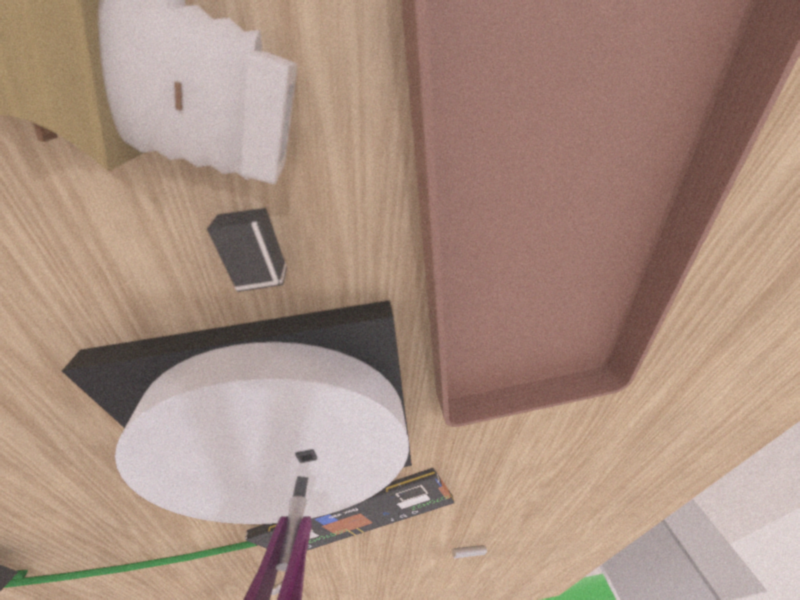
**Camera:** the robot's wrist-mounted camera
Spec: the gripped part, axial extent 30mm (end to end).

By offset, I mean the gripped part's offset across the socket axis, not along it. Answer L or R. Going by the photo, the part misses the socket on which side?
L
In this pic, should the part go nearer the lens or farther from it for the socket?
Farther
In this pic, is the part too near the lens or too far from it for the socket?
Too near
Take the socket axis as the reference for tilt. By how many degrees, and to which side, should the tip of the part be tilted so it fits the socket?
6° to the left
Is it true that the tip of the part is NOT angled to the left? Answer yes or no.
yes
